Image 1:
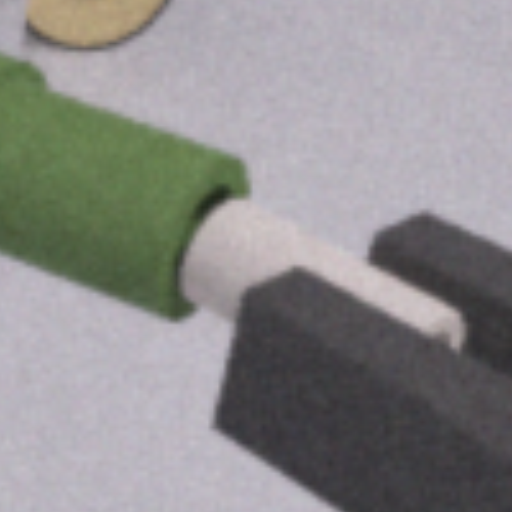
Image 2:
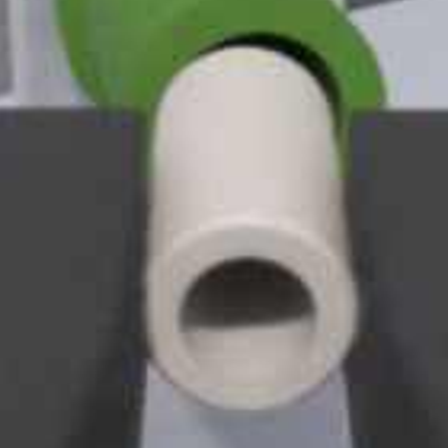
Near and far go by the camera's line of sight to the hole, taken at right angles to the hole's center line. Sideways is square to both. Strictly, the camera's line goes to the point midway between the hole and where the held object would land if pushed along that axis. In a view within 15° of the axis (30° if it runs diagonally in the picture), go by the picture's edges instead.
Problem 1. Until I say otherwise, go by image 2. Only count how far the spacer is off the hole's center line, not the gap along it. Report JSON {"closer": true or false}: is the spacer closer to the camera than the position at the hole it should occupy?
{"closer": true}

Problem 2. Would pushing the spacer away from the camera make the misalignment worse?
No

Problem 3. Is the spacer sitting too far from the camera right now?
No

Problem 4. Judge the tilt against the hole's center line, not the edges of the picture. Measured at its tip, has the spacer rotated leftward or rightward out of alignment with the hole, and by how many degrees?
Rightward, 10°

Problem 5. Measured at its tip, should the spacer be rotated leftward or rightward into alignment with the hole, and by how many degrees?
Leftward, 10°

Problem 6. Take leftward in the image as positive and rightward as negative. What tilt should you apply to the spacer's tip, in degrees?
10°

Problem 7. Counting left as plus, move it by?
-1.1 mm

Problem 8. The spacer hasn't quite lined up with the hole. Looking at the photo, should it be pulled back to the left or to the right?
It should be pulled back to the right.

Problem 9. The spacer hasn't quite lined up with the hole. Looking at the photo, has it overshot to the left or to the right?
It has overshot to the left.
